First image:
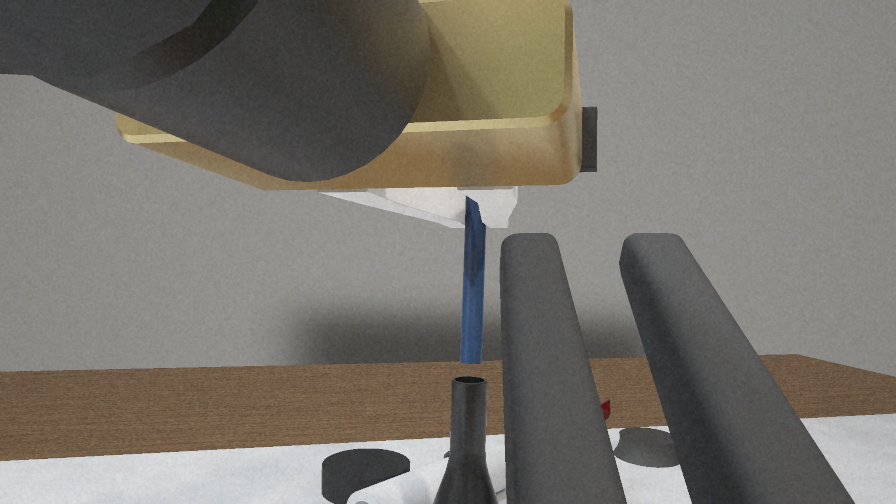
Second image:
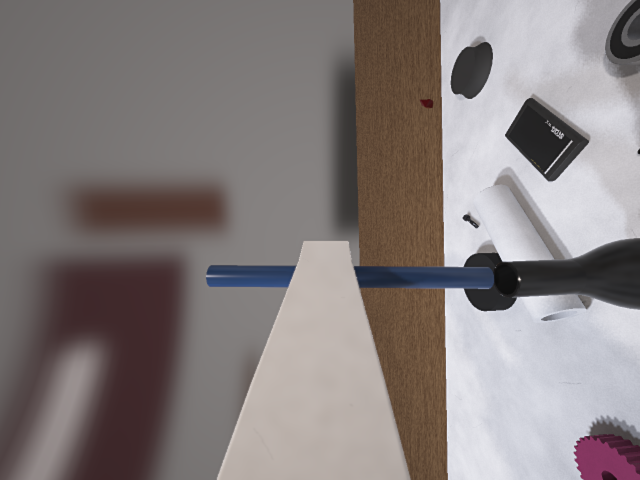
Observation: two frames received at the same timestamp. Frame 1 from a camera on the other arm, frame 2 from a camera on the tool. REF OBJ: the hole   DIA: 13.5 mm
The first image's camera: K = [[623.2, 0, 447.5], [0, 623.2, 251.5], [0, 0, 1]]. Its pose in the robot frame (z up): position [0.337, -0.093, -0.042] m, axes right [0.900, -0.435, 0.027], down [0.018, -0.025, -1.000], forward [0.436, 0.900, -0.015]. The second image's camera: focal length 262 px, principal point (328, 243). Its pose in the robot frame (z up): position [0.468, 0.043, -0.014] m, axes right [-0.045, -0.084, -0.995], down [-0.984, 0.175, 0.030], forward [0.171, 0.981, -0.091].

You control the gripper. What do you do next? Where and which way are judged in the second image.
Tilt the gripped tube's tail end 3° down in the image and 5° toward the camera, pivoting on its tip. Shift the gripped tube 1 mm toward the camera. Then slide it straight in.
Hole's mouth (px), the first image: (469, 379)
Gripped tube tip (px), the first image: (470, 362)
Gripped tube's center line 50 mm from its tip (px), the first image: (474, 253)
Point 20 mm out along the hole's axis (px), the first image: (470, 335)
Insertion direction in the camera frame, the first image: [-0.03, 1.00, 0.02]
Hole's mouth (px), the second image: (504, 279)
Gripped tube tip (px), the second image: (487, 277)
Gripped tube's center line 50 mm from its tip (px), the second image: (376, 277)
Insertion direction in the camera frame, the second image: [1.00, -0.03, 0.09]
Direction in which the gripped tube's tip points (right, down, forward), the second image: [1.00, 0.01, 0.00]
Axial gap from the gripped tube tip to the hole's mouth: 7 mm
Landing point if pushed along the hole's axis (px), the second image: (502, 277)
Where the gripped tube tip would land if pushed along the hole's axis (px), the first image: (470, 379)

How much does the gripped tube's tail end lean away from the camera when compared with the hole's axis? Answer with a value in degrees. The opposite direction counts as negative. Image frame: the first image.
6

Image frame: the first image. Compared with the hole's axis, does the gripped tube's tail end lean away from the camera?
Yes
